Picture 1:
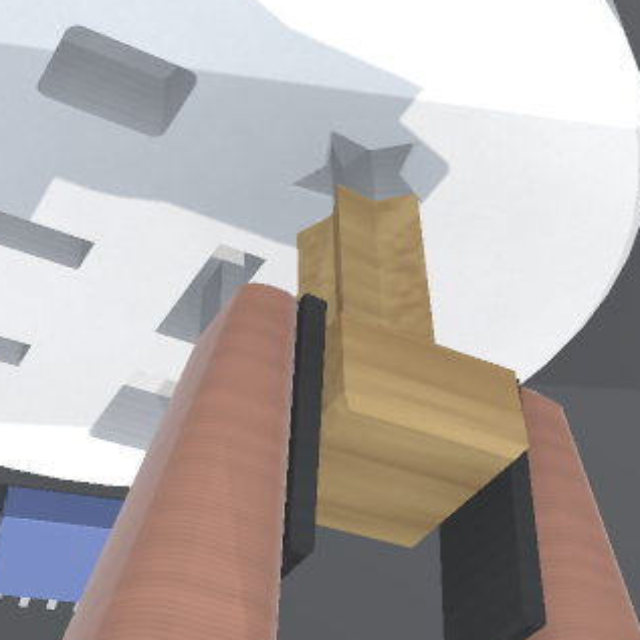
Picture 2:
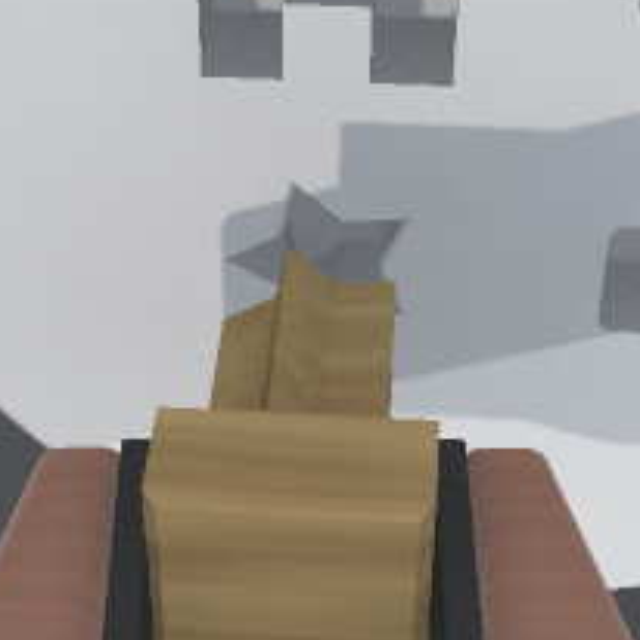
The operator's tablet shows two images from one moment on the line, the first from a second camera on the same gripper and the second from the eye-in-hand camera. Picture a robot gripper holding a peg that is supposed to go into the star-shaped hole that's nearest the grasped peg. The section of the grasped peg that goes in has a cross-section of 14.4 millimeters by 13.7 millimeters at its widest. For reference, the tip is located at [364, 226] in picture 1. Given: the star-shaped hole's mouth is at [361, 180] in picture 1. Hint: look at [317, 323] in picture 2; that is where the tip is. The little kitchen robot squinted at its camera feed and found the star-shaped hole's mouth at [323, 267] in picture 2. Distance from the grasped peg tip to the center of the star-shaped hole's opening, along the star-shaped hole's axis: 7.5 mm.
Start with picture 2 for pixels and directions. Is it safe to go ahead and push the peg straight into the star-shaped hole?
Yes. It's lined up and straight, so guide it straight in.
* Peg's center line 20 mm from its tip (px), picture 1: [375, 375]
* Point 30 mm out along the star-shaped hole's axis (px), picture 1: [375, 397]
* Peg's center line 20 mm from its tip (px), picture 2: [300, 491]
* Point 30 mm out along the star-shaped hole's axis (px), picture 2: [297, 514]
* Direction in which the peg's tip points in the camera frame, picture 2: [0.07, -0.71, 0.70]
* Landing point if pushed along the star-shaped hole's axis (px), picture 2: [323, 268]
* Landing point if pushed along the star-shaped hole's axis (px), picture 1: [361, 179]
